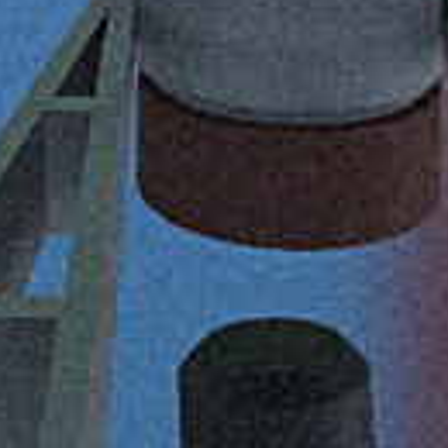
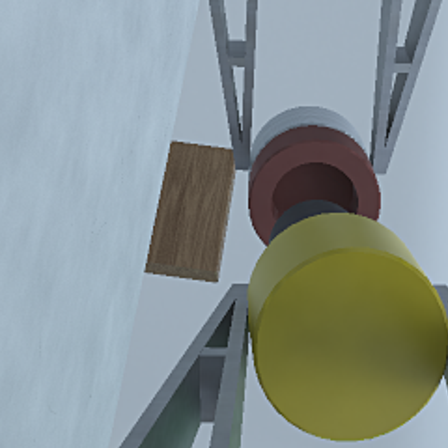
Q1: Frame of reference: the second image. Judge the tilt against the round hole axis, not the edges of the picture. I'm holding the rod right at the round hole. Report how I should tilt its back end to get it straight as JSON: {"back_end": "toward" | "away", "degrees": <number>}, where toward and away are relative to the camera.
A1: {"back_end": "away", "degrees": 5}
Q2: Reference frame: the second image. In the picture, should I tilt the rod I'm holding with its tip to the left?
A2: No
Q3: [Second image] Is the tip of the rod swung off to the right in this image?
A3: No.
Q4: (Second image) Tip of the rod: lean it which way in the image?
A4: Right
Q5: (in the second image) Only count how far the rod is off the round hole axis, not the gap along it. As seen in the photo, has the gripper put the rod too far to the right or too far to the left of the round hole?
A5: It has put it too far to the left.
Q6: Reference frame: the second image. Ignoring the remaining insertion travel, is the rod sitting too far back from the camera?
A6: Yes.
